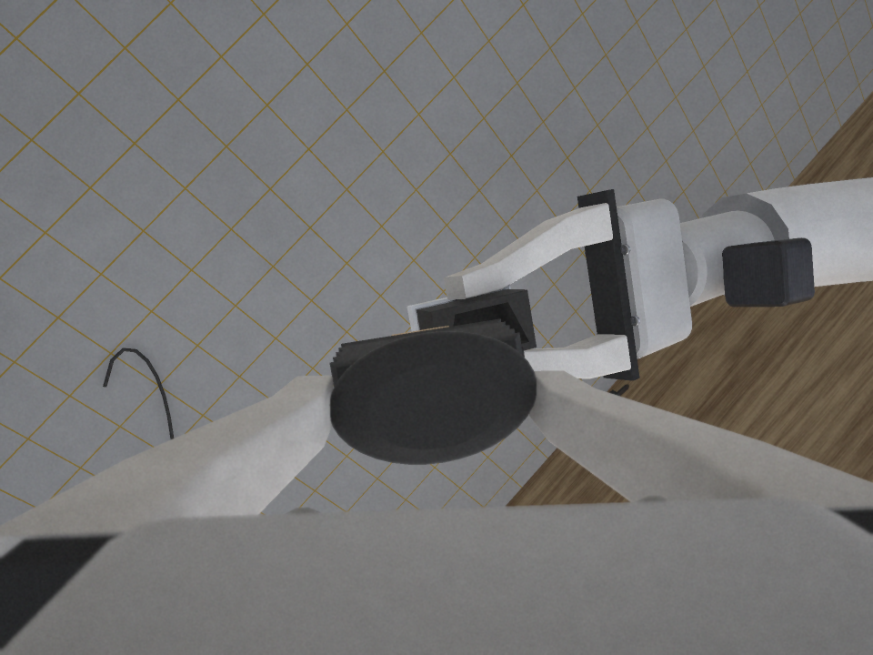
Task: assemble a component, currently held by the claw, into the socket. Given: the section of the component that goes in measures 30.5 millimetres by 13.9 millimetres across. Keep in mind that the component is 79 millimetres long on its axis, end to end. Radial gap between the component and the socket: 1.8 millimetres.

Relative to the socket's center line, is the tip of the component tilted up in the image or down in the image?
Up
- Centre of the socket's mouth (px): [485, 330]
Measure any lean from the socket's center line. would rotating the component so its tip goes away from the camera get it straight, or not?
no
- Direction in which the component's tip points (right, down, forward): [-0.06, -0.13, 0.99]
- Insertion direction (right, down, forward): [-0.35, -0.07, 0.93]
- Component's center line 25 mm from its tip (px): [425, 362]
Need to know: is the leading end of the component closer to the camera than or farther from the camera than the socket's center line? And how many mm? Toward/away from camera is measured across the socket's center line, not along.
27.1 mm closer
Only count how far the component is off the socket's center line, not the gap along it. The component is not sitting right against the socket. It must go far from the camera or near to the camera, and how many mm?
Far from the camera, by 27.1 mm.
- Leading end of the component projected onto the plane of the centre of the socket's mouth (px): [413, 345]
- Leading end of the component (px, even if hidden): [423, 348]
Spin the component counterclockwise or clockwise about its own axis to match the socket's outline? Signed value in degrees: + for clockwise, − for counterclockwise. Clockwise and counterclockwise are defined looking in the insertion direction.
-2
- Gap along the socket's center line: 10.2 mm
